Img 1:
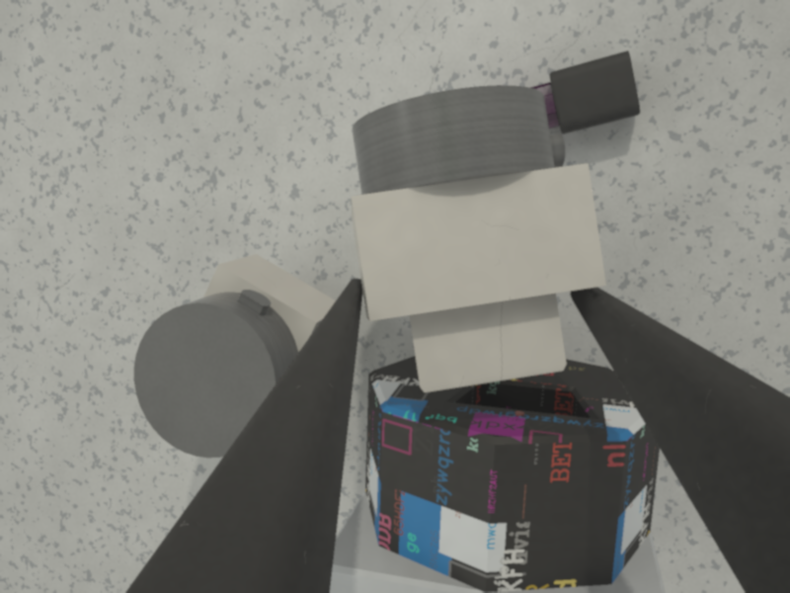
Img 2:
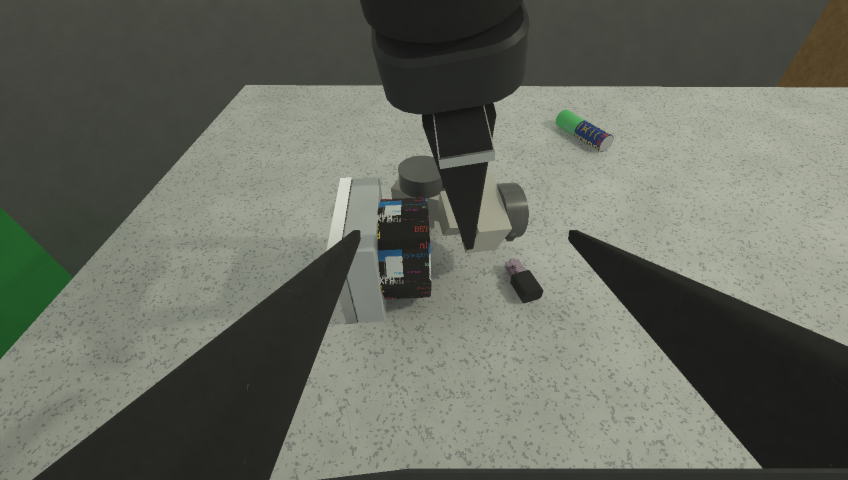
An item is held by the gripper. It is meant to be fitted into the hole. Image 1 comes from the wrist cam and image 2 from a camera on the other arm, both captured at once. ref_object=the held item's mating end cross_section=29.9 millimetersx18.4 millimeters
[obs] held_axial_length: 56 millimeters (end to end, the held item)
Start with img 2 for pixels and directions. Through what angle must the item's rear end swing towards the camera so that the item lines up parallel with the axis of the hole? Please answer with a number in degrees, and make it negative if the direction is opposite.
15
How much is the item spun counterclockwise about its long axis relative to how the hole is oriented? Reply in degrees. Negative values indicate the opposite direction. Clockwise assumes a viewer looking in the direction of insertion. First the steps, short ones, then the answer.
Across its leading end, its midline runs from (437, 199) to (446, 233)
Matched to the hole, that would run from (436, 203) to (448, 229)
So it's rolled about 18° counterclockwise
Final answer: 18
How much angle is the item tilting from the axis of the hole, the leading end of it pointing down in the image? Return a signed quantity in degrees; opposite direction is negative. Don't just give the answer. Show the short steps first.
Leading end at (442, 216)
50 mm back along its center line: (506, 210)
If it were straight, that would be at (513, 213)
The difference has a component of 3.7 px up in the image
At about 1.4 px/mm, that's 3.7 / 1.4 = 2.6 mm
Its rear end leans asin(2.6 / 50) = 3° that way, so its leading end points down in the image
Final answer: 3
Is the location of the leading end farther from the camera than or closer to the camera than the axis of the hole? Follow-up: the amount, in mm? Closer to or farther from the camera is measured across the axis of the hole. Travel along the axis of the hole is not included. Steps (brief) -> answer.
Img 2: leading end at (442, 216), hole at (429, 244)
Img 1: leading end at (485, 376), hole at (523, 395)
Let g be the gap along the axis, d the offset away from img 2's camera, and s the offset downward in img 2
s ≈ -19.3 mm
In img 2 it looks 9.8 mm out along the axis: 1.0 g - 0.02 d = 9.8
In img 1 it looks -8.1 mm across the axis (right is positive): -0.7 d + 0.72 s = -8.1
Solving: g = 9.6 mm, d = -8.3 mm
Final answer: 8.3 mm closer
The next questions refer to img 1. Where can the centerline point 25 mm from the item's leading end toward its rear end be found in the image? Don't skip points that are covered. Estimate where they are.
(468, 260)
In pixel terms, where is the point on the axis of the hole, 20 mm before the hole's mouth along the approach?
(529, 313)
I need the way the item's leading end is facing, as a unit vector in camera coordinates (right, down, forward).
[0.15, 0.99, 0.00]
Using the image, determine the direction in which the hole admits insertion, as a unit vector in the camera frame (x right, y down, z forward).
[-0.03, 0.98, 0.19]
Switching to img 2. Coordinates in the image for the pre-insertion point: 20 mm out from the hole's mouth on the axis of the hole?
(456, 243)
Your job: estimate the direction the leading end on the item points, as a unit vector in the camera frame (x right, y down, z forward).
[-0.96, 0.10, -0.26]
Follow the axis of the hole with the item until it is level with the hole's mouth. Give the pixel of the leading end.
(428, 217)
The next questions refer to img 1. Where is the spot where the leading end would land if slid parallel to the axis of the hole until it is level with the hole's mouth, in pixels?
(483, 419)
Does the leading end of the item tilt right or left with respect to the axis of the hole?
Right
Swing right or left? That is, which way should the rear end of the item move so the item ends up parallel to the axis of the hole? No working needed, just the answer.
Right
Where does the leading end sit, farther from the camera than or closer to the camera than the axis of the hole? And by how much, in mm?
19.0 mm closer
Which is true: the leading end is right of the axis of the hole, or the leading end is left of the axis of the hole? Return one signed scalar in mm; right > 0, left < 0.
-8.6
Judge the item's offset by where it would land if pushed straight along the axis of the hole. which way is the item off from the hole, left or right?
left
